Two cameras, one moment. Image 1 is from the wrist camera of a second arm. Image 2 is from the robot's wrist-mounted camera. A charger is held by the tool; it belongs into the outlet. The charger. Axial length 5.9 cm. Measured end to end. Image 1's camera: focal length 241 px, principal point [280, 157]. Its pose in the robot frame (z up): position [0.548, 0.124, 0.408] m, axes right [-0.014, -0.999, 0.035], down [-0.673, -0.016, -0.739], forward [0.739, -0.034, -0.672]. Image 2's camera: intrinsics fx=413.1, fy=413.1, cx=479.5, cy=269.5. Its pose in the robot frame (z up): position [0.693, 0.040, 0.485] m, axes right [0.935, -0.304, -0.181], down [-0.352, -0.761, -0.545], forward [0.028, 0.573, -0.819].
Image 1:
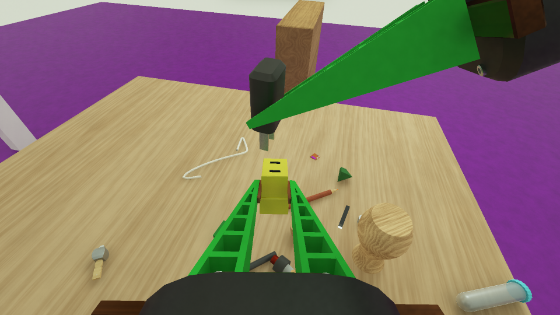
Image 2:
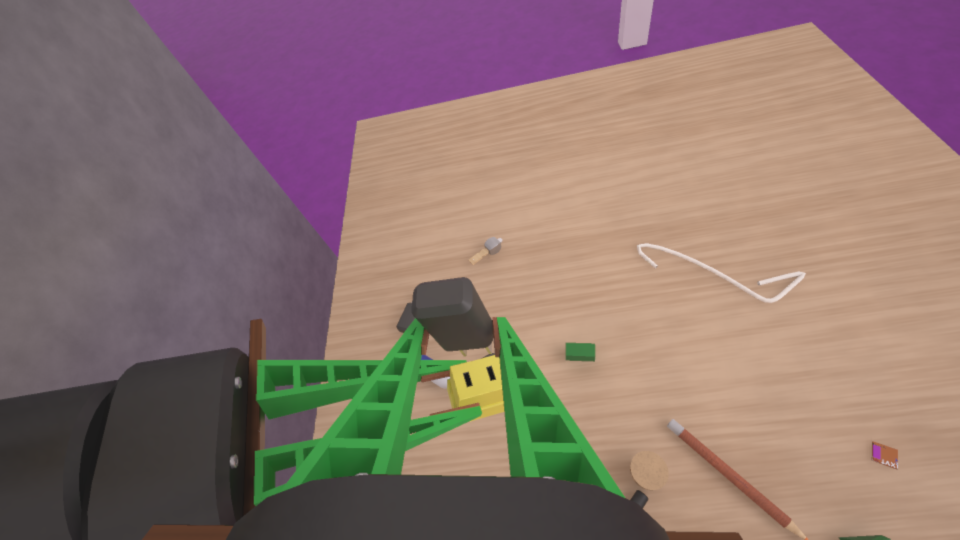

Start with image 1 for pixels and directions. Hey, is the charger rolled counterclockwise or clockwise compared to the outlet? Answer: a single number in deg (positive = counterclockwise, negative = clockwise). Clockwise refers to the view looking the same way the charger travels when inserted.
-17
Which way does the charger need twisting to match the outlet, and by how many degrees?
Counterclockwise, 17°
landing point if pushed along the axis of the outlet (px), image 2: [476, 365]
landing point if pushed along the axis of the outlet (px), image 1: [267, 166]
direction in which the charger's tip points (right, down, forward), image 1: [-0.05, 0.69, 0.72]
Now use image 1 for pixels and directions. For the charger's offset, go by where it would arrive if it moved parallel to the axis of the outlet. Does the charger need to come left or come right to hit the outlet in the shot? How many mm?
Right, 6.1 mm
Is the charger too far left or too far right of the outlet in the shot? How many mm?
Left, 6.1 mm
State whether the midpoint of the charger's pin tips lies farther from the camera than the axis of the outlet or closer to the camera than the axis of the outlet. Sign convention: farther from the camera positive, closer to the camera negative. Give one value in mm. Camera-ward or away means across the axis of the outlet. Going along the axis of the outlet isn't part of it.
+0.2
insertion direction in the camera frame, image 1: [-0.03, 0.88, 0.47]
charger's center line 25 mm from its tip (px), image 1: [267, 116]
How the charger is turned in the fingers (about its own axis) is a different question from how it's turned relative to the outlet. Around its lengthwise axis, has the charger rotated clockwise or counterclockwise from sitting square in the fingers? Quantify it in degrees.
1° counterclockwise
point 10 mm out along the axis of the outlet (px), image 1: [275, 155]
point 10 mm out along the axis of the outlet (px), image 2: [480, 368]
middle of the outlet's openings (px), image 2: [479, 376]
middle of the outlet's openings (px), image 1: [275, 166]
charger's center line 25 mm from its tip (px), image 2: [464, 329]
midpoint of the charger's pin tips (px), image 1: [267, 144]
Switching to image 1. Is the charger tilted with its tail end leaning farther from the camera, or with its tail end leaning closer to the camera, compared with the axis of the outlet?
closer
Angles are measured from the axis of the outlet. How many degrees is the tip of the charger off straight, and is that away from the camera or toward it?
18°, away from the camera
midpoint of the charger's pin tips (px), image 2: [478, 349]
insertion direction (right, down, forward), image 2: [-0.05, 0.61, 0.79]
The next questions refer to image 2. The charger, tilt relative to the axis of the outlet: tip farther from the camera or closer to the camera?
farther
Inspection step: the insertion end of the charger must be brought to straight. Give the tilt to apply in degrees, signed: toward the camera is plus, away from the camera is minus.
8°
